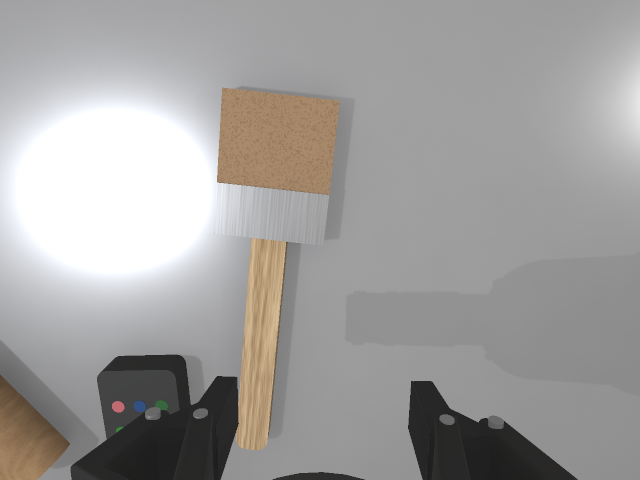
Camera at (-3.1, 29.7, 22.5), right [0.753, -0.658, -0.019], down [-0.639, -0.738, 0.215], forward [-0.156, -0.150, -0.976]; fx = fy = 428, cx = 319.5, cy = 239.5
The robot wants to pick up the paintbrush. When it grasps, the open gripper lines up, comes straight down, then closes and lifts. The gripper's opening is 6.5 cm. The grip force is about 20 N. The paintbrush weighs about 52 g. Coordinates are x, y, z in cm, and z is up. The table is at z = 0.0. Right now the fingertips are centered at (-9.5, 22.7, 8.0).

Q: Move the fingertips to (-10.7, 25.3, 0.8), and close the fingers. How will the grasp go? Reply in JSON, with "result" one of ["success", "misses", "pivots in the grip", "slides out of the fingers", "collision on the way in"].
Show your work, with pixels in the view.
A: Open fingertips: (214, 302) and (335, 305)
Their height above the table: 0.8 cm
Way in: clear.
The fingers overlap it by 0.4 cm from their tips.
Width at the pads: 1.8 cm
Once gripped, the pads press on it head-on.
Weight: about 52 g
Center of mass: (269, 240), 3.5 cm horizontally from the middle of where it's gripped
The pads can hold that.
Answer: {"result": "success"}
